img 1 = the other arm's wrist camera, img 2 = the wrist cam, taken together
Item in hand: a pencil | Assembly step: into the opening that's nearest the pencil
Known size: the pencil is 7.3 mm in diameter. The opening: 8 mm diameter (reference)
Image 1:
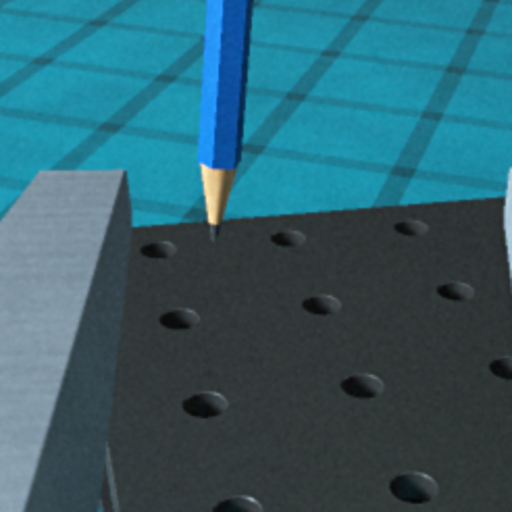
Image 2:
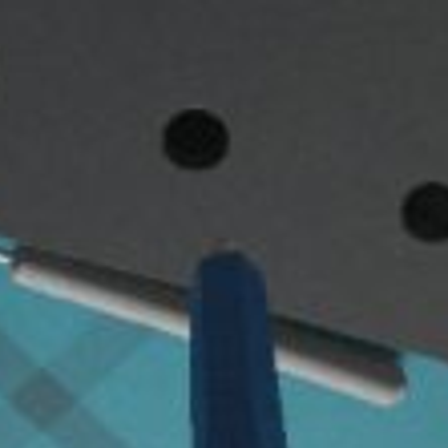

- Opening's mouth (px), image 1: (204, 404)
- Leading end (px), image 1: (214, 240)
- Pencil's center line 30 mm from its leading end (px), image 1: (225, 75)
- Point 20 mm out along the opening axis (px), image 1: (204, 313)
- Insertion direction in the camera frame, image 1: [-0.04, 0.88, 0.47]
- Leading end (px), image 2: (223, 239)
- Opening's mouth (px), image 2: (195, 139)
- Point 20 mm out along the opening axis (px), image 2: (192, 190)
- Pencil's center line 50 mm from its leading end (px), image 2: (237, 425)
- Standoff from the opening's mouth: 37 mm
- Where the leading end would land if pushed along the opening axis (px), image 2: (223, 138)
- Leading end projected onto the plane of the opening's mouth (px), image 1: (214, 413)
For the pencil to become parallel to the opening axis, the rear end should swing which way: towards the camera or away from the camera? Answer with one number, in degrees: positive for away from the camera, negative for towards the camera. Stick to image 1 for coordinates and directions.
-0.4
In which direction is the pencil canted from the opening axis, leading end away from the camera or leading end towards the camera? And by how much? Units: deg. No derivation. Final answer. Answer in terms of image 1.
Towards, 0.4 deg
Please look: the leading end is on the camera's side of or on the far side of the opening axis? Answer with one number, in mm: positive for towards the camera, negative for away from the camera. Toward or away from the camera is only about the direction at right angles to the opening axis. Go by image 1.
+3
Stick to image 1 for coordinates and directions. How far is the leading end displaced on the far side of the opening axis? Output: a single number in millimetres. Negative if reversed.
-3
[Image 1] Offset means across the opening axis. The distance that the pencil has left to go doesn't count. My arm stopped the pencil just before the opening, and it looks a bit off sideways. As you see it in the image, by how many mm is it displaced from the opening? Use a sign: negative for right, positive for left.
-2 mm
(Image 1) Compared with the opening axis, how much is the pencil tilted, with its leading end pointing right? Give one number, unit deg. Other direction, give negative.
-3.4
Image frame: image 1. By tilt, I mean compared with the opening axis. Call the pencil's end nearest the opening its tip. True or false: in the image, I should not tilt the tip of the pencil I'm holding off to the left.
True
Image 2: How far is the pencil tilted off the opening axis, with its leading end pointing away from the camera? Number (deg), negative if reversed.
+3.2
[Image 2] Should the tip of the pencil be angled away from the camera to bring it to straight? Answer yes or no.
no
